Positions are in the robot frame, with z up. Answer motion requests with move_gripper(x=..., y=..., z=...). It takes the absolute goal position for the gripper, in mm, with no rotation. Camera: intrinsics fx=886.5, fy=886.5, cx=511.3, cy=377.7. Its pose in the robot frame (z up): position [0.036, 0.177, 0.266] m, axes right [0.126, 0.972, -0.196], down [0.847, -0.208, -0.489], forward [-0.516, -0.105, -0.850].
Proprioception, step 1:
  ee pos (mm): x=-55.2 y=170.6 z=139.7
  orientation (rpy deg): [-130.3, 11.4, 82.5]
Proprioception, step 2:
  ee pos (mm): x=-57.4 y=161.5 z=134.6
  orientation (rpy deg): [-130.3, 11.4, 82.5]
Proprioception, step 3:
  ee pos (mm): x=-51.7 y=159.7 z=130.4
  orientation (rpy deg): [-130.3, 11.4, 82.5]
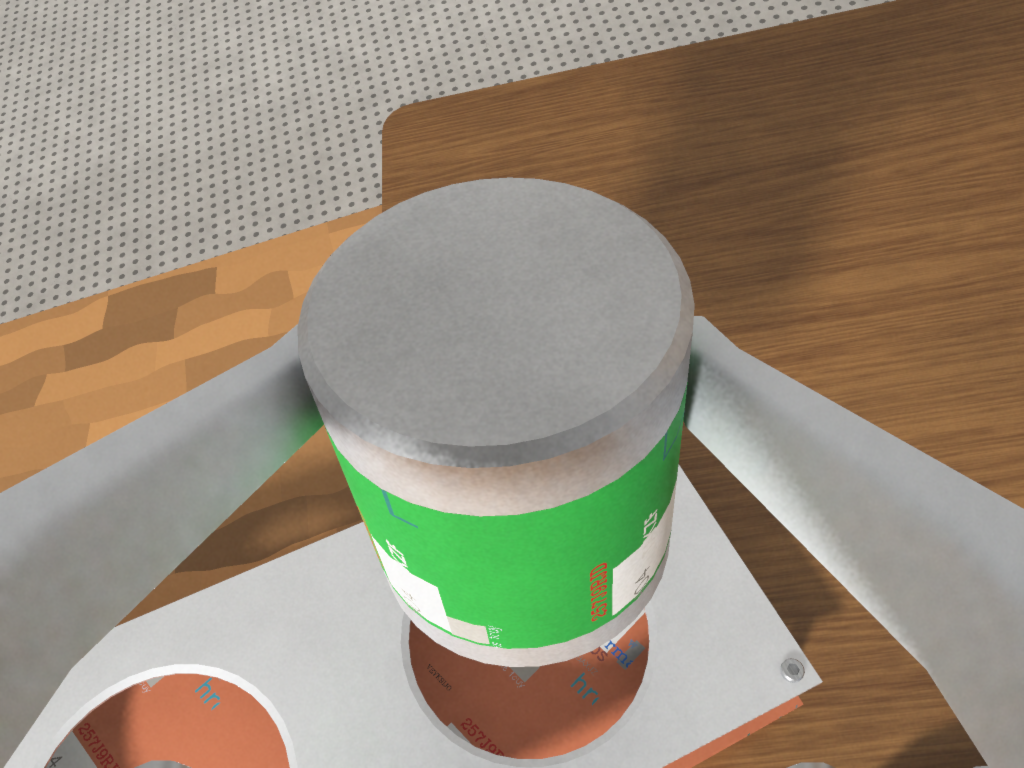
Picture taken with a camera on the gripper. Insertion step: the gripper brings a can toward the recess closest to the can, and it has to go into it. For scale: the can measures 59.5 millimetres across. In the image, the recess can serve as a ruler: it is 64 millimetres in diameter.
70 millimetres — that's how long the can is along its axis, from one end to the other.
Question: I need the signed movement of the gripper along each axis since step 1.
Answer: x=3.5 y=-10.9 z=-9.3

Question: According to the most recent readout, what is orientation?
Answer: [-130.3, 11.4, 82.5]
